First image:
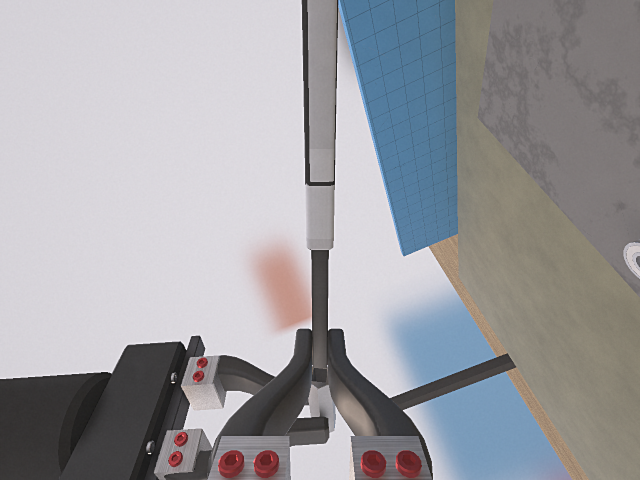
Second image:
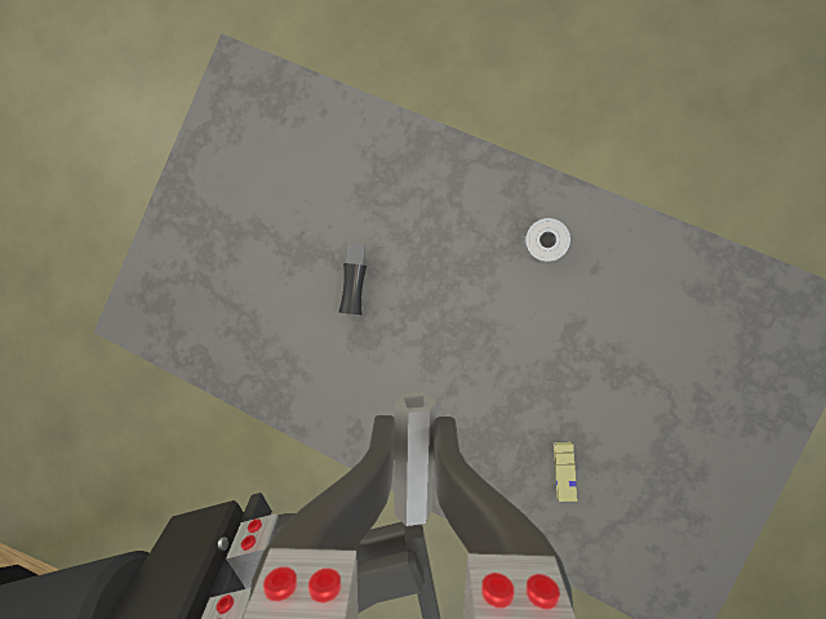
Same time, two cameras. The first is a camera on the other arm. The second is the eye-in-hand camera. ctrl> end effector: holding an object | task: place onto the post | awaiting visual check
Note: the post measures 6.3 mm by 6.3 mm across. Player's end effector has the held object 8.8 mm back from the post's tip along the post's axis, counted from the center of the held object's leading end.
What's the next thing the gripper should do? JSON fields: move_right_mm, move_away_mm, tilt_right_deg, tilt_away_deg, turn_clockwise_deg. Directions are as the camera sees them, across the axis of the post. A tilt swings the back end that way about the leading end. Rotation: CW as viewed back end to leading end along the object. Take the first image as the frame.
{"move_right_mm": 0.2, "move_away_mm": -1.2, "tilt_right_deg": -3, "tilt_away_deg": -10, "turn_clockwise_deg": 9}
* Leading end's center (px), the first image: (319, 375)
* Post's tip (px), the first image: (319, 362)
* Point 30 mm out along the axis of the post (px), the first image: (319, 409)
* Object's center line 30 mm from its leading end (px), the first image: (322, 409)
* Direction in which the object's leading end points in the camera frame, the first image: [-0.06, -0.81, -0.58]
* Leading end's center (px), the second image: (413, 512)
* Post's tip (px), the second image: (413, 531)
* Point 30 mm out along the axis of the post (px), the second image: (399, 464)
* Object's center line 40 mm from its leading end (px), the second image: (415, 411)
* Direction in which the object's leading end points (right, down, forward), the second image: [-0.02, 0.95, 0.32]
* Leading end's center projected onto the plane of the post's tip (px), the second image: (416, 531)
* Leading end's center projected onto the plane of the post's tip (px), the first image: (319, 360)

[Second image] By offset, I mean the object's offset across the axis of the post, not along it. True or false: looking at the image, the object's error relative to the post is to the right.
True

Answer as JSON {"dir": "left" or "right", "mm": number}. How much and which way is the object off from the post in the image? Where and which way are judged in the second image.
{"dir": "right", "mm": 1}

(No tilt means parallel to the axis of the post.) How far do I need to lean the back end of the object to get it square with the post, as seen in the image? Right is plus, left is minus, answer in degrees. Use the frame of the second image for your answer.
-10°
